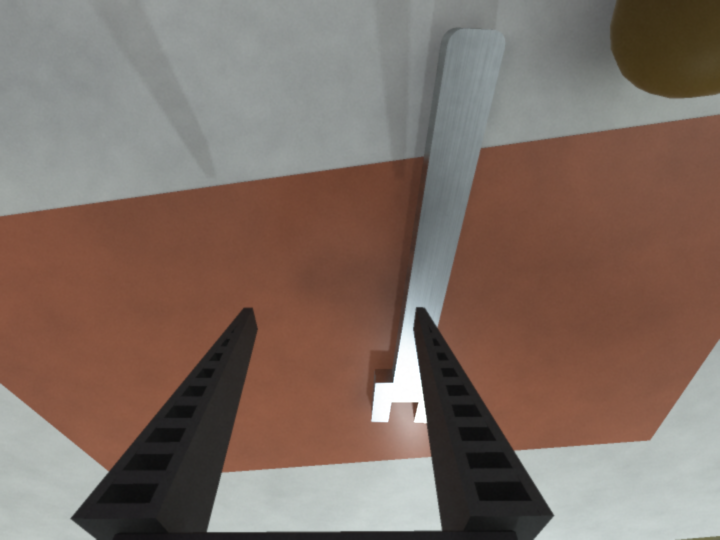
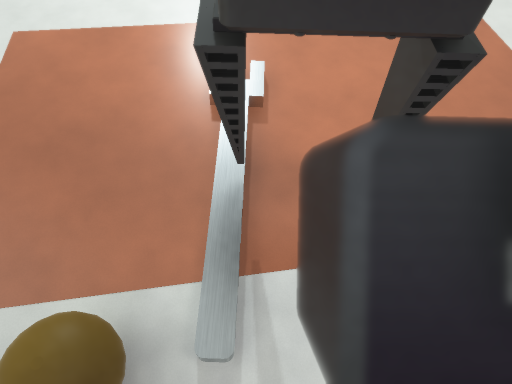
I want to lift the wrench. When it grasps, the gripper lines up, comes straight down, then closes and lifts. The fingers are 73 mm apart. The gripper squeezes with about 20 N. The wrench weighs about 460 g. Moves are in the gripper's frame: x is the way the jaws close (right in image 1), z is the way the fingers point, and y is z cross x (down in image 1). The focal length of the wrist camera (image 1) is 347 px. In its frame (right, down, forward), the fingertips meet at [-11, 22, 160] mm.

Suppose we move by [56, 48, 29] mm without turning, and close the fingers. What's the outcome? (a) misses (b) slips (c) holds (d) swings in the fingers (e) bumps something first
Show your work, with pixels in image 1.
Open fingertips: [371, 341] and [491, 341]
Their height above the table: 4 mm
Way in: clear.
The fingers overlap it by 8 mm from their tips.
Width at the pads: 19 mm
Once gripped, the pads press on it head-on.
Weight: about 460 g
Center of mass: [420, 307], 30 mm horizontally from the middle of where it's gripped
The pads can hold that.
Answer: c

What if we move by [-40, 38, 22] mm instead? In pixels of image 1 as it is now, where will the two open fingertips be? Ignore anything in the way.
[206, 339] and [333, 339]

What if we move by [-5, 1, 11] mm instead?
[251, 304] and [400, 304]
